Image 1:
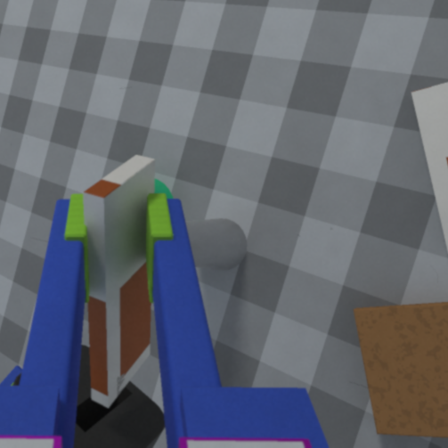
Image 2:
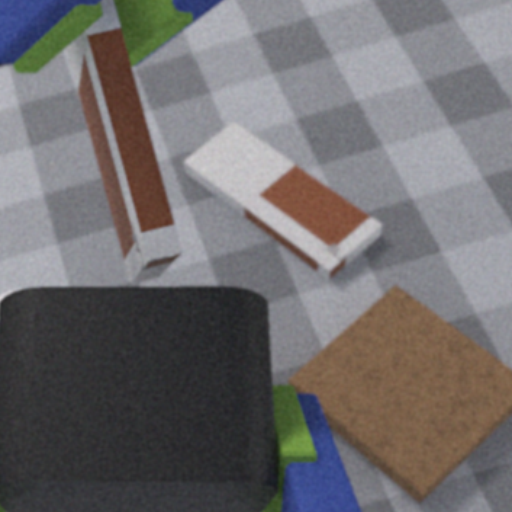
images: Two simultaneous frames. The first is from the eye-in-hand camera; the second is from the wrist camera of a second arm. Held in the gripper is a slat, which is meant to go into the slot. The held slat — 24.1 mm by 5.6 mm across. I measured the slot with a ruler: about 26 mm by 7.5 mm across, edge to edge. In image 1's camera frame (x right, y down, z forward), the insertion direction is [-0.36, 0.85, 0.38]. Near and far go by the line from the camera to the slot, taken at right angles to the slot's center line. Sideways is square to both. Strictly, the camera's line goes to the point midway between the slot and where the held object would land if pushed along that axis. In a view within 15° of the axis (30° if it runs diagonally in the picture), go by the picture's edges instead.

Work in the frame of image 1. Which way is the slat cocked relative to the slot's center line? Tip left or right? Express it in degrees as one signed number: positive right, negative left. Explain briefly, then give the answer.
Tip at (122, 376)
50 mm back along its center line: (121, 233)
If it were straight, that would be at (193, 238)
The difference has a component of 64.9 px left
At about 3.9 px/mm, that's 64.9 / 3.9 = 16.6 mm
Its tail end leans asin(16.6 / 50) = 19° that way, so its tip points right
=> 19
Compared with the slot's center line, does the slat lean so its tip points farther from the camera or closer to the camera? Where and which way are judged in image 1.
farther
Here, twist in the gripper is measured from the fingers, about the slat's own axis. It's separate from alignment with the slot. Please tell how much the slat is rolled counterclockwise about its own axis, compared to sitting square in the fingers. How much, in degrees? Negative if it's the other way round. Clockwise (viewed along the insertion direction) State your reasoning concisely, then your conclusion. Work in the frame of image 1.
Across its tip, its midline runs from (114, 372) to (130, 380)
Square in the fingers, that would run from (112, 376) to (131, 376)
So it's rolled about 32° clockwise
=> -32
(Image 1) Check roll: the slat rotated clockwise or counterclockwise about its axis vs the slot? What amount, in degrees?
counterclockwise, 5 deg
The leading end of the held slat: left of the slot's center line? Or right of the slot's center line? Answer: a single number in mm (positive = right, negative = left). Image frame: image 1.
1.8
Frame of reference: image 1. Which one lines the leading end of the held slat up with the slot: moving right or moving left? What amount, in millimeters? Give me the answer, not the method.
left, 1.8 mm
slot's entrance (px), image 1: (101, 403)
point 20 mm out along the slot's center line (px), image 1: (125, 355)
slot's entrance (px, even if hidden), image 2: (146, 335)
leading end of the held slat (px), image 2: (154, 270)
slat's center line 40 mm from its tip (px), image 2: (93, 47)
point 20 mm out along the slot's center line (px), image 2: (145, 226)
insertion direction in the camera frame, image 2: [-0.01, 0.95, -0.32]
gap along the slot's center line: 12.3 mm
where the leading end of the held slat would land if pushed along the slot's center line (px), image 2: (155, 337)
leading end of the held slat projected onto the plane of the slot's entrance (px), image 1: (107, 405)
